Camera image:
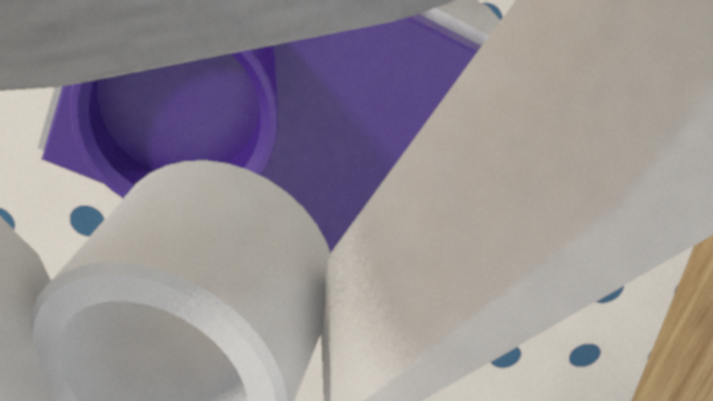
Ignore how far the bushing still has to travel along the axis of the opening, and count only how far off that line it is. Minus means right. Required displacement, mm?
11.9 mm

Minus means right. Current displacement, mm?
-11.9 mm

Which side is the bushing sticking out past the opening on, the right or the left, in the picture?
right

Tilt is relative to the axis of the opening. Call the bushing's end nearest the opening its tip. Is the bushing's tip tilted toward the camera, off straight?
Yes.

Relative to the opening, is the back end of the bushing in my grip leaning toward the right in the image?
No

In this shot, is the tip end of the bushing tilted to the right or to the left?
It's tilted to the right.
